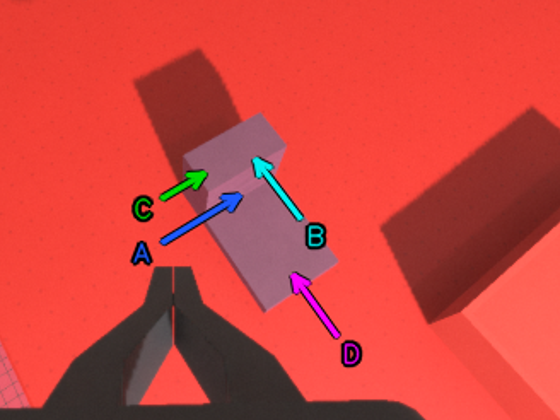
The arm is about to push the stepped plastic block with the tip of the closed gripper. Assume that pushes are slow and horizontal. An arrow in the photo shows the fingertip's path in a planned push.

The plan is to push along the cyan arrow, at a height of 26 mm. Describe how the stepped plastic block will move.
It slides, and turns counterclockwise by about 20° (seen from above).

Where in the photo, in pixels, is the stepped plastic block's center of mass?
(244, 195)

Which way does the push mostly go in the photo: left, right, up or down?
up

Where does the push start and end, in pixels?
From (300, 218) to (256, 160)
